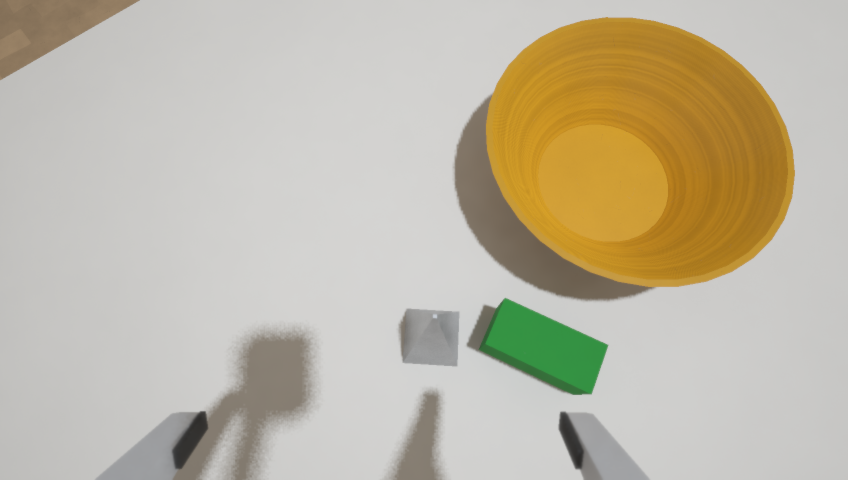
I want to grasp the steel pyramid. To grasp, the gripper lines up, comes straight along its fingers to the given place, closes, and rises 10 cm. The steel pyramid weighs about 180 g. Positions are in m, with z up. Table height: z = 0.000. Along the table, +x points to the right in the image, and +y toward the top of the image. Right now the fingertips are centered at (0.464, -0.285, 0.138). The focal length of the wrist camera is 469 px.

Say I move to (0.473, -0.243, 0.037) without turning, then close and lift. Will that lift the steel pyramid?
Yes.

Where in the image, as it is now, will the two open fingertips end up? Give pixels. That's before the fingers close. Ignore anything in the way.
(325, 320) and (512, 320)

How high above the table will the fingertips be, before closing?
0.037 m

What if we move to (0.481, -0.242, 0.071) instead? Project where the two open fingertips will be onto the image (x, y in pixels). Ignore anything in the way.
(328, 305) and (544, 306)

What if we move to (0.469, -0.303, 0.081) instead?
(278, 464) and (531, 465)

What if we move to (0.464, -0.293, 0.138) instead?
(203, 452) and (561, 453)

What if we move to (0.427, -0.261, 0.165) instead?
(4, 309) and (417, 309)

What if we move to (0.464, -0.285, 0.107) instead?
(248, 415) and (532, 415)

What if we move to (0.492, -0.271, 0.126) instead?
(324, 364) and (636, 365)

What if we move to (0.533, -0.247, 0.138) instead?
(461, 278) and (779, 279)
